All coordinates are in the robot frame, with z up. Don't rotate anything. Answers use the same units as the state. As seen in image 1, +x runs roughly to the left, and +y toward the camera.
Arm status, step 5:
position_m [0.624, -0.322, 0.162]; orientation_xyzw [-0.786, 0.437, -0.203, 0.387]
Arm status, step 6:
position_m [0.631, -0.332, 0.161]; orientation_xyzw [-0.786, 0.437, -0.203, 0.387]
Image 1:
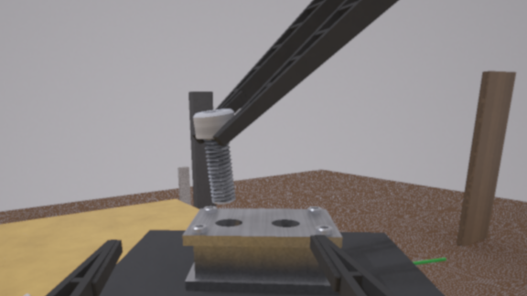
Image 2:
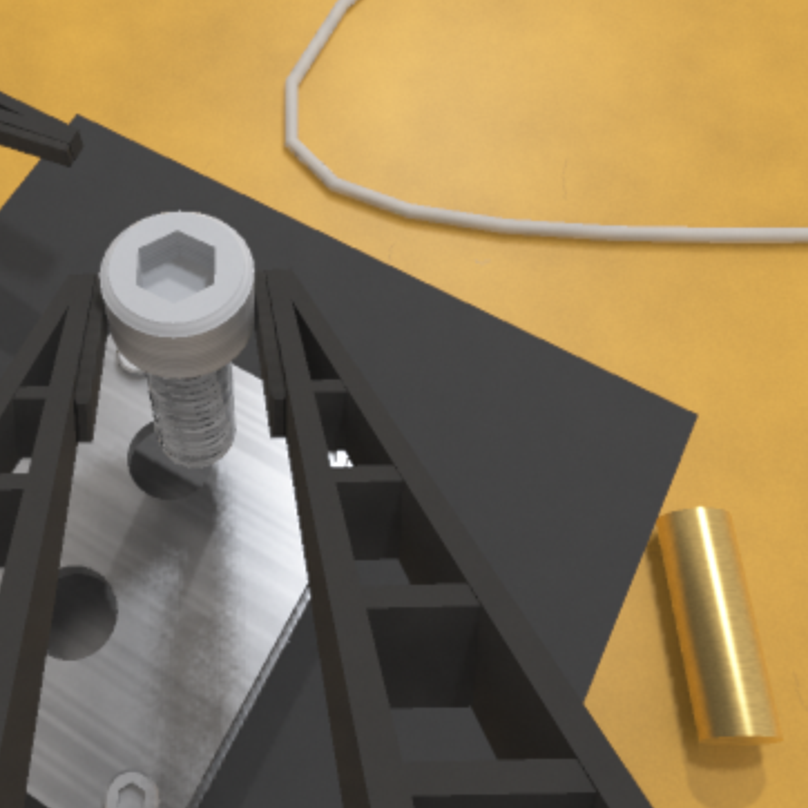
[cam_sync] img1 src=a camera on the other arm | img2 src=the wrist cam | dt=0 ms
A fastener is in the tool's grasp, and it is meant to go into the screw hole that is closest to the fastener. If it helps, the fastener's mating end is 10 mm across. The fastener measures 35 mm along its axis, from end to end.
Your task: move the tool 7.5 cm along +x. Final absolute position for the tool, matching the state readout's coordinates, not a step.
[0.706, -0.332, 0.161]
